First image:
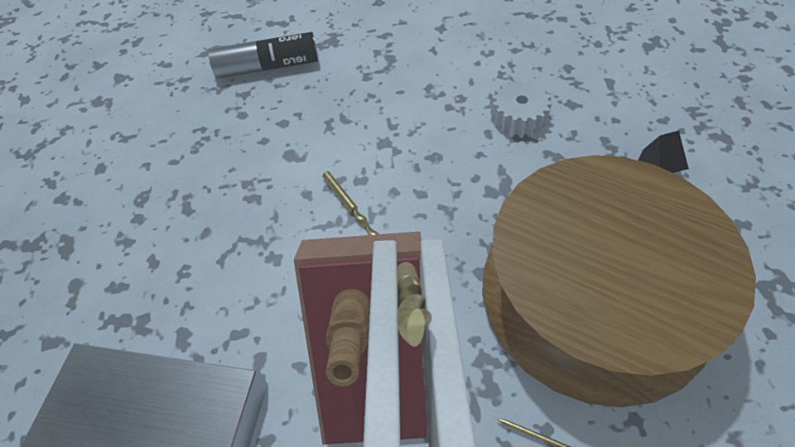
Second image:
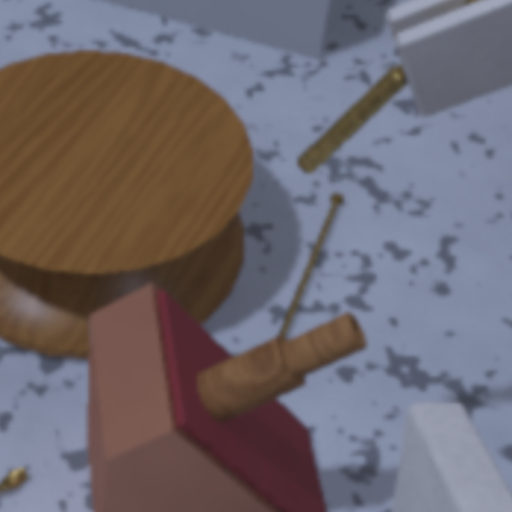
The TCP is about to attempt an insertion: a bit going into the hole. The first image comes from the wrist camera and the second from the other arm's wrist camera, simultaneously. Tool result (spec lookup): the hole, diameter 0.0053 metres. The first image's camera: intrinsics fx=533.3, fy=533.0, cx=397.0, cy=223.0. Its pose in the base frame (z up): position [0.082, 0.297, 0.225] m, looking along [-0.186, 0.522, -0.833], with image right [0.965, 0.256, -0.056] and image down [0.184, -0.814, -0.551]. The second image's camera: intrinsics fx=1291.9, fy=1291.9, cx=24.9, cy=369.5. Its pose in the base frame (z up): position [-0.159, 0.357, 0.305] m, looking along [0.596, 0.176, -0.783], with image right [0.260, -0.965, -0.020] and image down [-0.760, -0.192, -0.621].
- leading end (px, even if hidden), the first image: [405, 271]
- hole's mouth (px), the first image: [342, 373]
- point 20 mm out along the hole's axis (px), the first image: [335, 421]
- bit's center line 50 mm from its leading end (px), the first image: [412, 306]
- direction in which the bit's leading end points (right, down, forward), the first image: [0.00, -0.02, 1.00]
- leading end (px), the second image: [303, 167]
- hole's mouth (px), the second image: [358, 329]
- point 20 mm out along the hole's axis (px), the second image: [439, 292]
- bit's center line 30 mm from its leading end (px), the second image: [403, 72]
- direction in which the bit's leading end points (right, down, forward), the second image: [-0.55, 0.56, 0.62]
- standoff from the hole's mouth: 8.1 mm
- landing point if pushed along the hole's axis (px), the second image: [271, 184]
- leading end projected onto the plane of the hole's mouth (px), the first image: [405, 258]

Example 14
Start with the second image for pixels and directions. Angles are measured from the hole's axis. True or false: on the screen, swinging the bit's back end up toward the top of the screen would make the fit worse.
True

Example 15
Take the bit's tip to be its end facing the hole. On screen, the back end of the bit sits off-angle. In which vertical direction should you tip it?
Down

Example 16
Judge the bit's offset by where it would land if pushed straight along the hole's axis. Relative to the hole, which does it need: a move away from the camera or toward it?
away

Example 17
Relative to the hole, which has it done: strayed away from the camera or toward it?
toward

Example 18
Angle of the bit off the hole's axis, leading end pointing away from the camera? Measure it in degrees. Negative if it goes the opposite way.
14

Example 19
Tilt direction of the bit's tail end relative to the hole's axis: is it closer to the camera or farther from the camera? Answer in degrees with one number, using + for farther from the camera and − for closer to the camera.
-14

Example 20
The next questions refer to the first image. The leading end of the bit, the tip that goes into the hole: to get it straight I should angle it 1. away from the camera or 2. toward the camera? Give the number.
2

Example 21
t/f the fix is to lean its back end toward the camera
false
